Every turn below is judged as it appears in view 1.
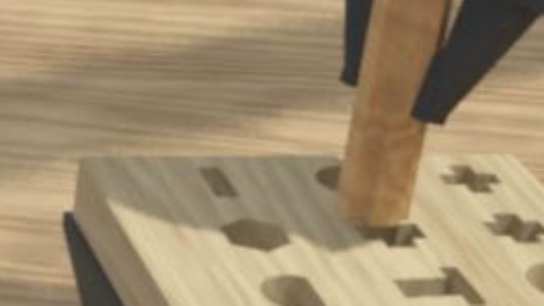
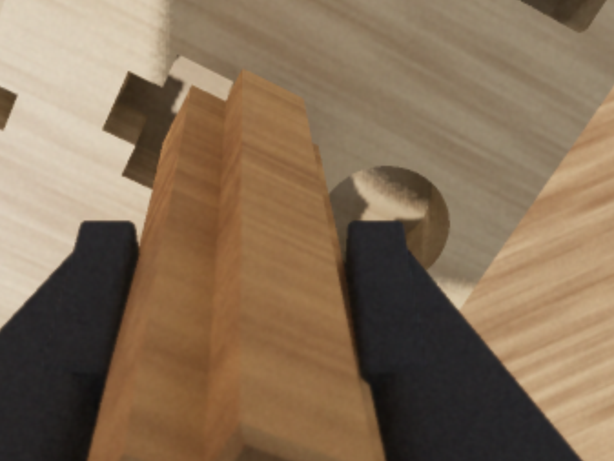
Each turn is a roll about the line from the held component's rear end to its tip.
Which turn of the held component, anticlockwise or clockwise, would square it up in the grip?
Anticlockwise
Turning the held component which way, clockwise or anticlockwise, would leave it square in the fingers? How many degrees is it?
27.6° anticlockwise
